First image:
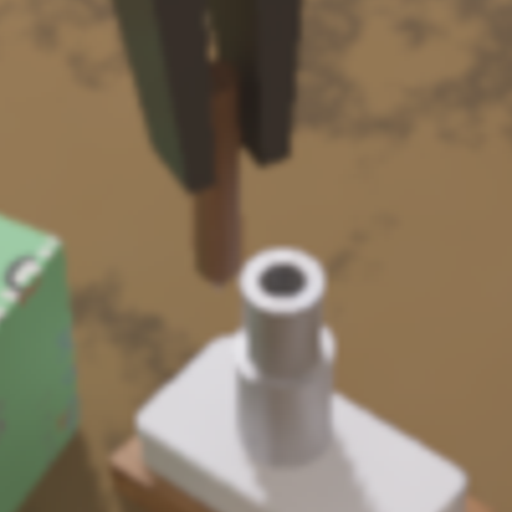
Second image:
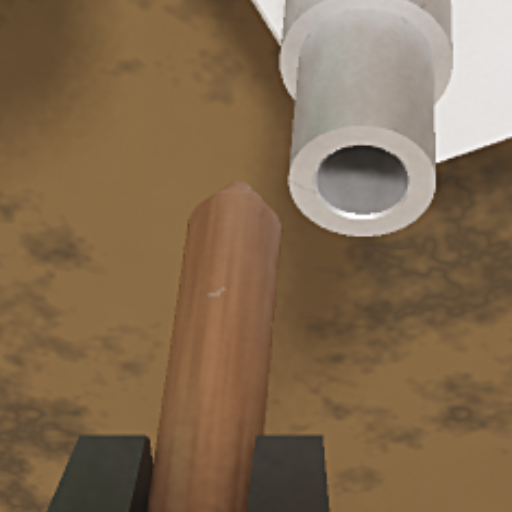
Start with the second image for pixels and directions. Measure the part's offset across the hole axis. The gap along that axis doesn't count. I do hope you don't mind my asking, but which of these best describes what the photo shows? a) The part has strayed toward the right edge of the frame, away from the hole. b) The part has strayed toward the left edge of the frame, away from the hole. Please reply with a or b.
b

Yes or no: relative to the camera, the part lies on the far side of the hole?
No

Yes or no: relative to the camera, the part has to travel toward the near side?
No

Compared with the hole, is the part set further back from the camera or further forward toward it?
Further forward
